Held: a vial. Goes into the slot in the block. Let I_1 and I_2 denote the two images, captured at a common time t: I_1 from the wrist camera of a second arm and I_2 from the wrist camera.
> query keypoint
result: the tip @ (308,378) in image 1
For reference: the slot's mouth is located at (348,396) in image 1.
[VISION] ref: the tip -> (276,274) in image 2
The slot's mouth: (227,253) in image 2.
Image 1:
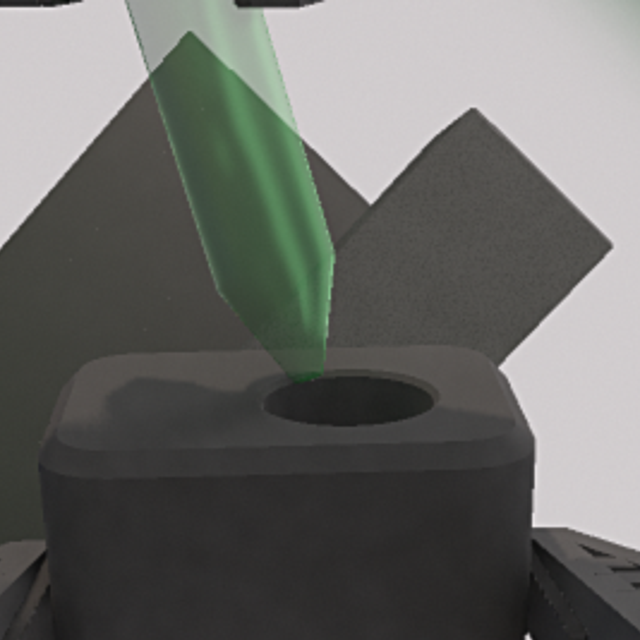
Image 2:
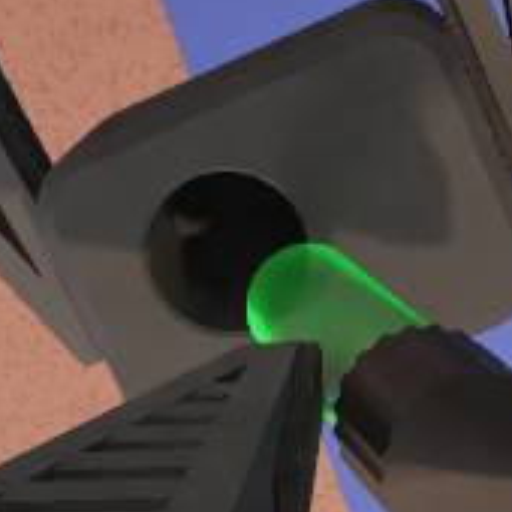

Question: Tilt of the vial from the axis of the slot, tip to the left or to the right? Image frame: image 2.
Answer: left
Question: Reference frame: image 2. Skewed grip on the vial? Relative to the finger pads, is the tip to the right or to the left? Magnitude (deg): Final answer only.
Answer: 19° left
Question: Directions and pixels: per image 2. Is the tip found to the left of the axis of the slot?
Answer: no
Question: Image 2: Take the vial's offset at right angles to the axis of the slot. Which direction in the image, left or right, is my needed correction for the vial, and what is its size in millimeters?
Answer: Left, 4.3 mm
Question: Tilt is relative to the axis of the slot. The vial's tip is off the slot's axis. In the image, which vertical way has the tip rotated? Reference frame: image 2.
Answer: Up
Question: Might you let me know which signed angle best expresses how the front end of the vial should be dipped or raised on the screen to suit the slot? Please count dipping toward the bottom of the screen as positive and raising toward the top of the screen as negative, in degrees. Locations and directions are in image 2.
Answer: +3°
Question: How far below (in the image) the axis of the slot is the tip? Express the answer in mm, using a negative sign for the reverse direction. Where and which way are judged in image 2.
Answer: 1.8
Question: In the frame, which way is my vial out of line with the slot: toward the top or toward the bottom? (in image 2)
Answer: bottom
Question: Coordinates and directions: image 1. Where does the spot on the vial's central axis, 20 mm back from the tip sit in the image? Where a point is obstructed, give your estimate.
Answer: (237,147)
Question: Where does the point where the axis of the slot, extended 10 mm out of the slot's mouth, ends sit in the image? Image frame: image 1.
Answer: (347,278)
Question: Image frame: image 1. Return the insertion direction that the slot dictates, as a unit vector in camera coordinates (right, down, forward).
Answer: [0.03, 0.90, 0.43]
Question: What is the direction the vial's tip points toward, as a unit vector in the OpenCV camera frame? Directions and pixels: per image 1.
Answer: [0.30, 0.92, 0.23]
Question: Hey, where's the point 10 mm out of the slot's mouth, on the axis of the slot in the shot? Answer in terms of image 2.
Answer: (216,277)
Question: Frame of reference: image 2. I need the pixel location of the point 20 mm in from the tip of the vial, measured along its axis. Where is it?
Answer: (344,339)
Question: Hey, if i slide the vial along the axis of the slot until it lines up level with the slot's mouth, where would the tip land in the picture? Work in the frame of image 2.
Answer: (277,273)
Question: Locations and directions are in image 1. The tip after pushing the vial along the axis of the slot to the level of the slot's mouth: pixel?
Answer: (308,385)
